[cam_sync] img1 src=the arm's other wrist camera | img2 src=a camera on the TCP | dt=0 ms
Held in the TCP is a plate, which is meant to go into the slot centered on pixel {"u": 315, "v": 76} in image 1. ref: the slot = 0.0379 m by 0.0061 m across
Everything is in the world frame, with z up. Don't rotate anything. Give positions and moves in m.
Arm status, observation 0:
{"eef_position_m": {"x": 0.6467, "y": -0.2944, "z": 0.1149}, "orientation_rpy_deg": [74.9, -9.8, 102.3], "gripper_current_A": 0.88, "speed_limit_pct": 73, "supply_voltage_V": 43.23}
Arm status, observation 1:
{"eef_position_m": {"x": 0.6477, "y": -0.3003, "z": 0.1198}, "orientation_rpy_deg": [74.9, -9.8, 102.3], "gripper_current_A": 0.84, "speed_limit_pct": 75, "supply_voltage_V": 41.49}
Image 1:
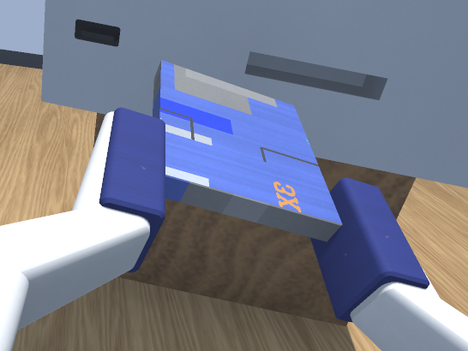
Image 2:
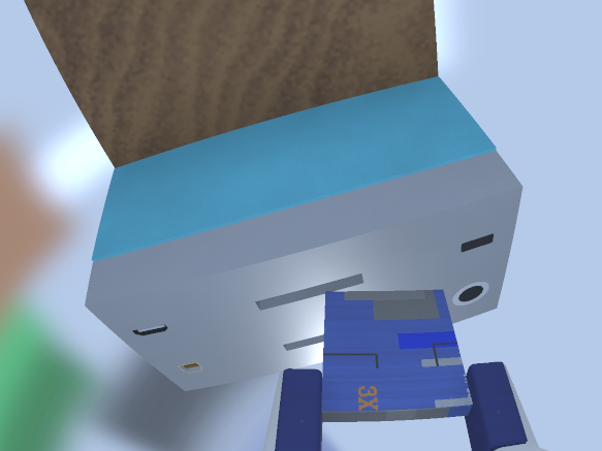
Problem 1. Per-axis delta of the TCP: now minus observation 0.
{"x": 0.0010, "y": -0.0059, "z": 0.0049}
